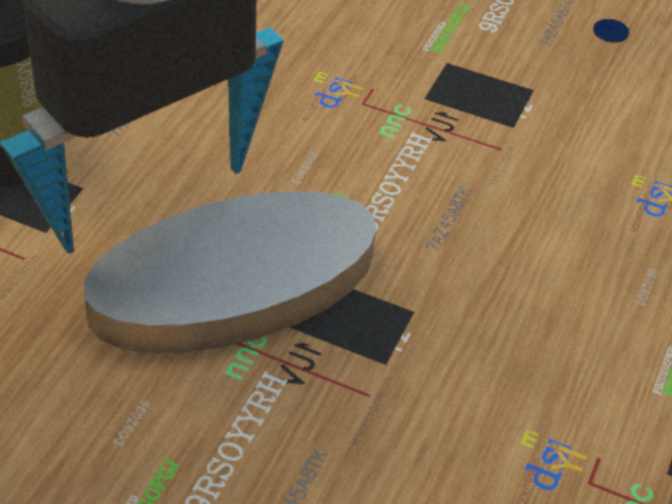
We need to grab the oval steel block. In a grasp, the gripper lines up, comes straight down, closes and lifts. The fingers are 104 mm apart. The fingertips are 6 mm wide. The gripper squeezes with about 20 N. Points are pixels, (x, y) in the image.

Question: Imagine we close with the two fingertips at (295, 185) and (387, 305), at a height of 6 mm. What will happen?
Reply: It slips out of the fingers as they lift.
